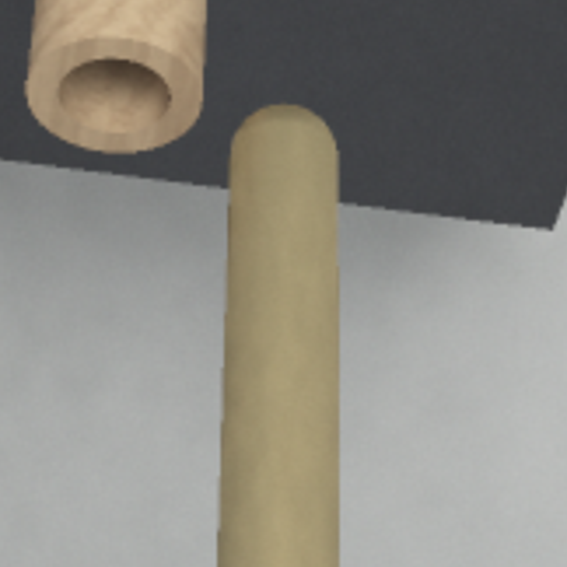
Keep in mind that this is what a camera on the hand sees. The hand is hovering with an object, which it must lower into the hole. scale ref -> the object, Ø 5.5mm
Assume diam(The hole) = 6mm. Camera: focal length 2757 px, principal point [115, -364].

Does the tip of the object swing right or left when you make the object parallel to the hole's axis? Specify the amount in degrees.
0°
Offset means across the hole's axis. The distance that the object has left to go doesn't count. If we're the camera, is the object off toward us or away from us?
toward us
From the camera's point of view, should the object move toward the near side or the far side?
Toward the far side.
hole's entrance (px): [114, 95]
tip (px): [284, 117]
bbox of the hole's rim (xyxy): [57, 58, 170, 132]
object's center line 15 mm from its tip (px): [281, 362]
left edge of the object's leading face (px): [260, 116]
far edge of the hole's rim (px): [113, 132]
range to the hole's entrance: 14.7 cm
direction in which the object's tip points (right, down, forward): [0.06, -0.65, 0.76]
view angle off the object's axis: 50°
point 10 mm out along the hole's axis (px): [103, 250]
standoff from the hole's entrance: 2 mm
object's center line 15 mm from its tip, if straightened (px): [281, 362]
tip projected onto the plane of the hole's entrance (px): [284, 92]
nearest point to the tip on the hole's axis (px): [112, 120]
